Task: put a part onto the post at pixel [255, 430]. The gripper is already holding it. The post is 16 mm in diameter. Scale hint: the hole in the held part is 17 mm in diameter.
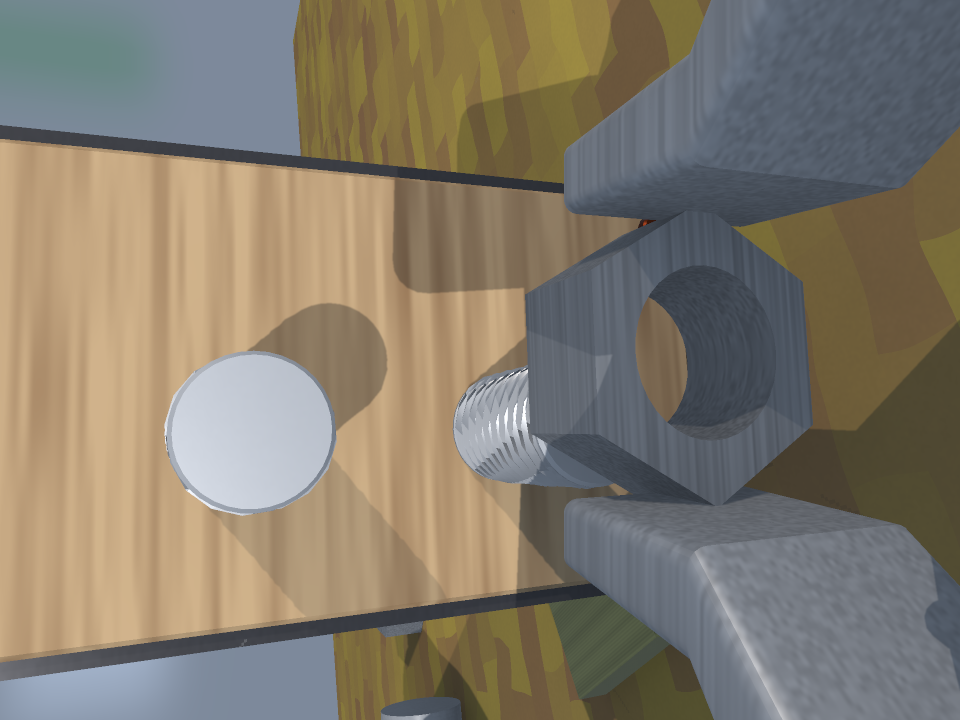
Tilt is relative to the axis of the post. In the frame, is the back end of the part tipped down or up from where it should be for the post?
down
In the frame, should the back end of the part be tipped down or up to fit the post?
up
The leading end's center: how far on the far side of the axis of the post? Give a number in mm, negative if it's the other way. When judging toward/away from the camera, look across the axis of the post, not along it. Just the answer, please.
+41
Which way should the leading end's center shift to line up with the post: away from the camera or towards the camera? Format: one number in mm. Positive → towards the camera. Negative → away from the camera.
+41
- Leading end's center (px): (627, 363)
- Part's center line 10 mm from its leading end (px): (684, 355)
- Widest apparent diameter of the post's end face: 161 px
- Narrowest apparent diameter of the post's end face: 153 px
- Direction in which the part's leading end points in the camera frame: [-0.39, 0.09, 0.92]
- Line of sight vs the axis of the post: 5°
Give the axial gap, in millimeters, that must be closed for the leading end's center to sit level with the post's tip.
Can't tell exactly when looking along the axis: probably 0 to 10 mm. A side view would settle it.
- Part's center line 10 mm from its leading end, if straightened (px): (683, 351)
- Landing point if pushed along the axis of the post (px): (617, 365)
